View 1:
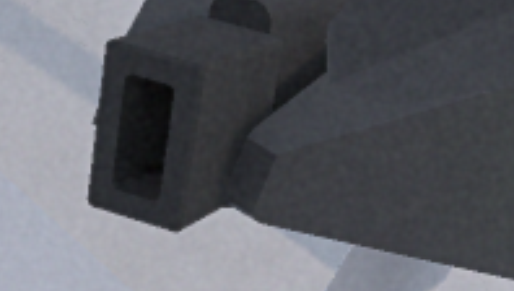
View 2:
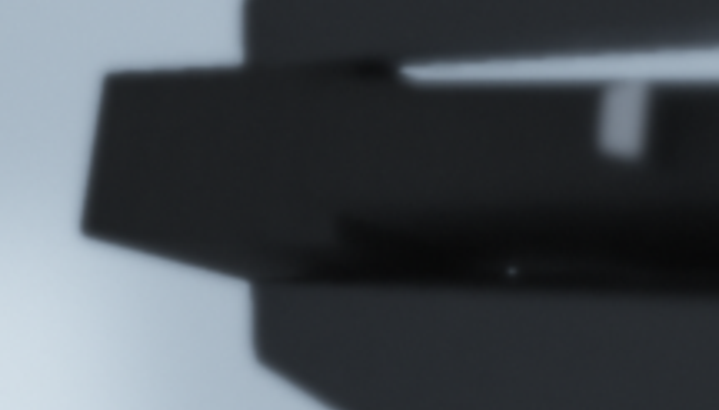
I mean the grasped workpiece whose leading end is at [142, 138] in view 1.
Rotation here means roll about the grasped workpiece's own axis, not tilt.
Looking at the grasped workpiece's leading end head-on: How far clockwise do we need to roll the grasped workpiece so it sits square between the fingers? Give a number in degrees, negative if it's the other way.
+14

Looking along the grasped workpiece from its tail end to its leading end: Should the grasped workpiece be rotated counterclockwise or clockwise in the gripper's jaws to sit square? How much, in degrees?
14° counterclockwise

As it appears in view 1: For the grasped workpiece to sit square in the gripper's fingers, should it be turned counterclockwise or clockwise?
clockwise

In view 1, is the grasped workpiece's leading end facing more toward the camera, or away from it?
toward
